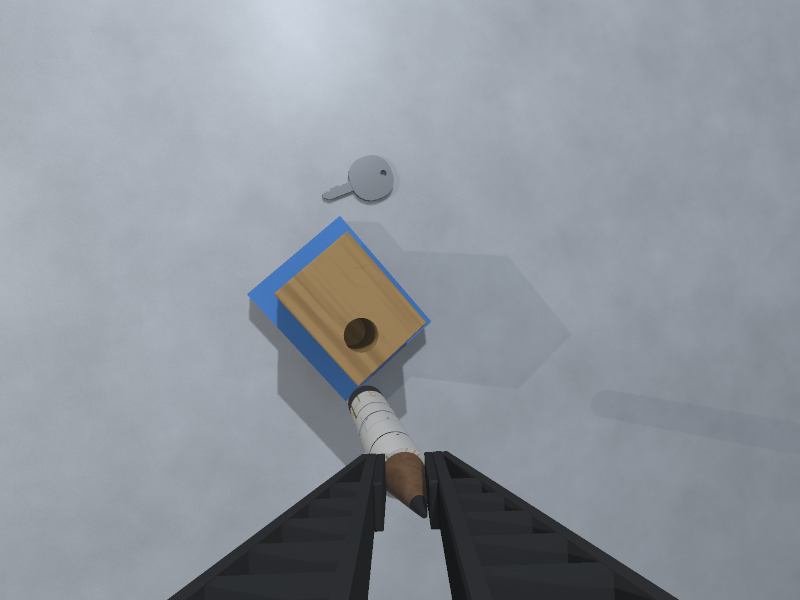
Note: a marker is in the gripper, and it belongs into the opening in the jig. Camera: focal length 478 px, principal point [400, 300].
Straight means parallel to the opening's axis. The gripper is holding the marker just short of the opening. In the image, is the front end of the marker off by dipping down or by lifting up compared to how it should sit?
up
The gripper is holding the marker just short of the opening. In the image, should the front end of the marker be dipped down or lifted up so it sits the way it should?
down
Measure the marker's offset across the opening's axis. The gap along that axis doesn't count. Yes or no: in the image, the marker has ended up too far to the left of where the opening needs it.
Yes
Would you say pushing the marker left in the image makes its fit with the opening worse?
Yes
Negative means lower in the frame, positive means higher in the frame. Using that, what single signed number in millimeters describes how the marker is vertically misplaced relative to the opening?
-26.2 mm
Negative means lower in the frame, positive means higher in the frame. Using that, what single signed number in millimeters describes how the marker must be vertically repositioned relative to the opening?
+26.2 mm
